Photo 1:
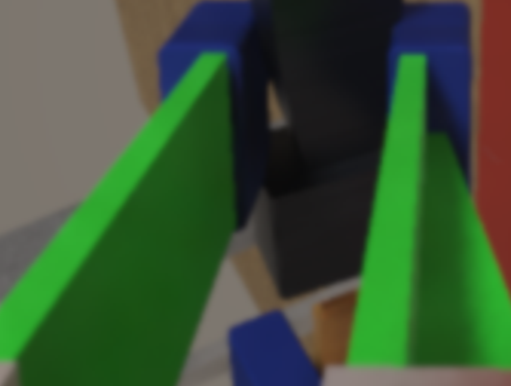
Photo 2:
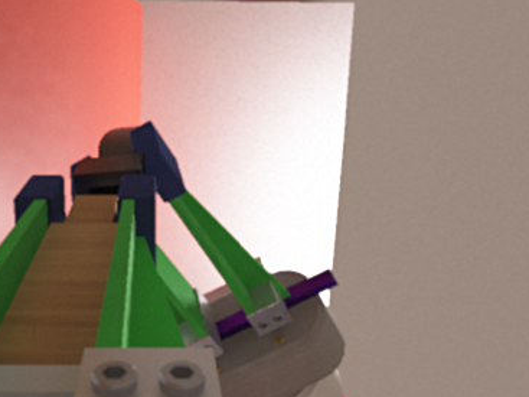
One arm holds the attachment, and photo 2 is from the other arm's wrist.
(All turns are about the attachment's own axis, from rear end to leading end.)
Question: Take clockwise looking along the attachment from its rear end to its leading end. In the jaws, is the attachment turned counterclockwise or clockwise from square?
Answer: counterclockwise
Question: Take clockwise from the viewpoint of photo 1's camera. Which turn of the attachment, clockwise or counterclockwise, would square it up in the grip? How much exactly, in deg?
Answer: 25° clockwise
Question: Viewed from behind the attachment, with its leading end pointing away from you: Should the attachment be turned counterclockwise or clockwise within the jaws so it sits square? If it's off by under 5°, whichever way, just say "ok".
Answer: clockwise
